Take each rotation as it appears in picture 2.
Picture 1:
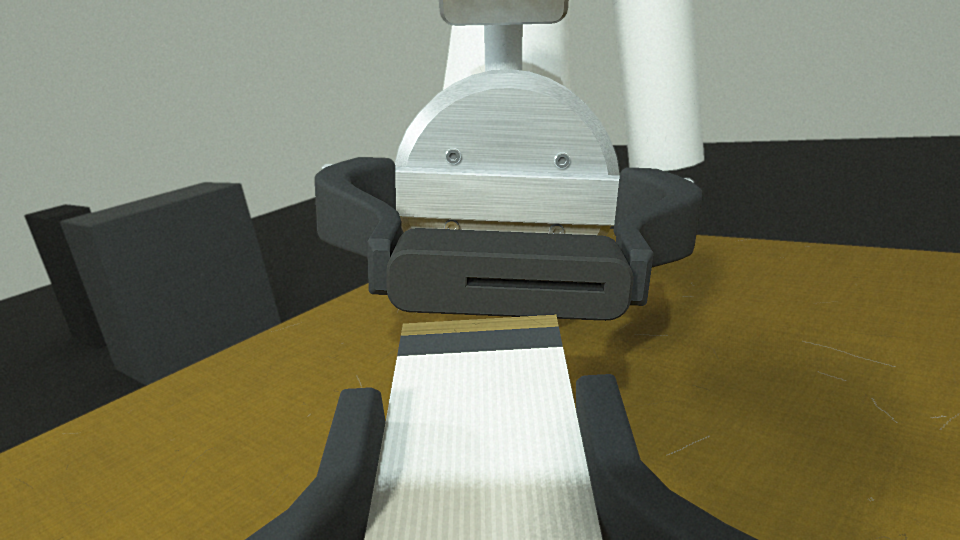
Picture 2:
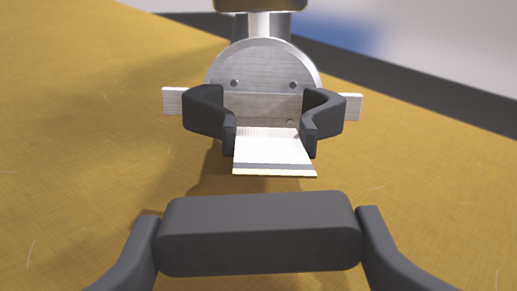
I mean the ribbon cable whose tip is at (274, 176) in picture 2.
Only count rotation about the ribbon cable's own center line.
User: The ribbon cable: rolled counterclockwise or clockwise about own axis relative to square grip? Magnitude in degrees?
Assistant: 0 degrees
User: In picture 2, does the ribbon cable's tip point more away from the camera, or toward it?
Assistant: toward
